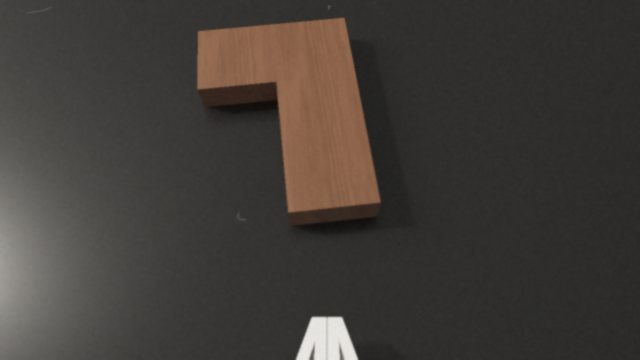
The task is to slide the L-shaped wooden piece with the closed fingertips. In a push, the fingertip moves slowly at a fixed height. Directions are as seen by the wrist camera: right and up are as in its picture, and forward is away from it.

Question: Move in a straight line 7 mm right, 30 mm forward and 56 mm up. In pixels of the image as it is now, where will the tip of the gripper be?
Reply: (347, 146)

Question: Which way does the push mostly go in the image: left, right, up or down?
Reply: up

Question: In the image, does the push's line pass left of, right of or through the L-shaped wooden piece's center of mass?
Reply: Right of it

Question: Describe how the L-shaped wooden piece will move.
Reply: It slides, and turns counterclockwise by about 10° (seen from above).
